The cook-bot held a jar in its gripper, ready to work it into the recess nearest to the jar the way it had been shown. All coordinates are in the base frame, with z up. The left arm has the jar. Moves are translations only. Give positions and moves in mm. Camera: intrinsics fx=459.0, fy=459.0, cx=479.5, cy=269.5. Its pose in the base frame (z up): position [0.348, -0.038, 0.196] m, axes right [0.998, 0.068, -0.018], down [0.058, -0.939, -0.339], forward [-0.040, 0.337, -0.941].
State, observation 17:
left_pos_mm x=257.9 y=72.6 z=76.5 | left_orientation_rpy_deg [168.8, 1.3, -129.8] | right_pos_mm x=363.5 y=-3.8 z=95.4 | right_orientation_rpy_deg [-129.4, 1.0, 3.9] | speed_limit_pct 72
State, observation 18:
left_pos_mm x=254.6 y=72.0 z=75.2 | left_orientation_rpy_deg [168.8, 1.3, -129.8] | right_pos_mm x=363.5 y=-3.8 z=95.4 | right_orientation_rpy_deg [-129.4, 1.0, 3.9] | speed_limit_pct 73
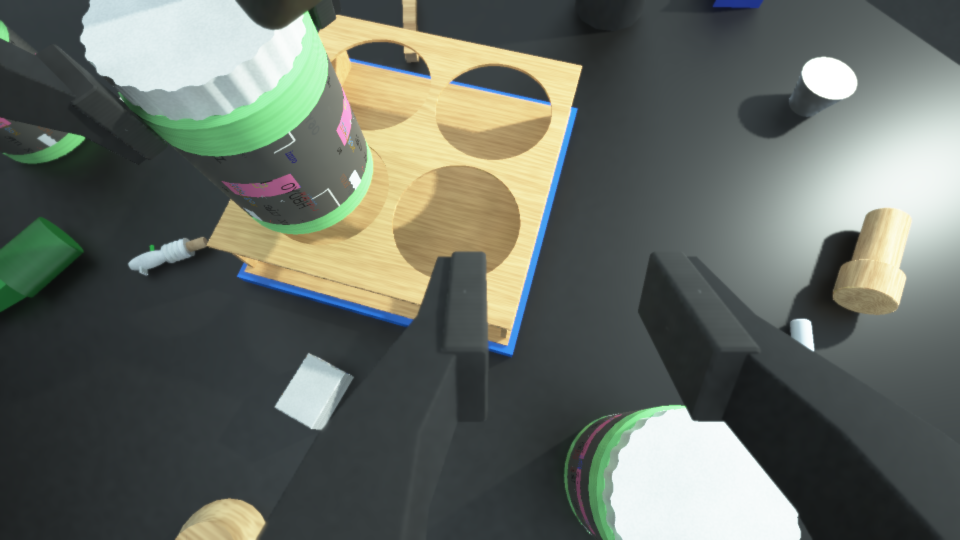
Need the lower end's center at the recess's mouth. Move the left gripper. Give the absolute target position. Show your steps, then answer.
Now at x=254.6 y=72.0 z=75.2
Move by x=1.0 y=5.6 z=-21.5
x: 254.6 + 1.0 = 255.6
y: 72.0 + 5.6 = 77.6
z: 75.2 - 21.5 = 53.7
Answer: x=255.6 y=77.6 z=53.7
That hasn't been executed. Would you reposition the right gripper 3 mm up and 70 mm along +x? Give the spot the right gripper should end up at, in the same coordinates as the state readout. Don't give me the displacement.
x=433.5 y=-3.8 z=98.4
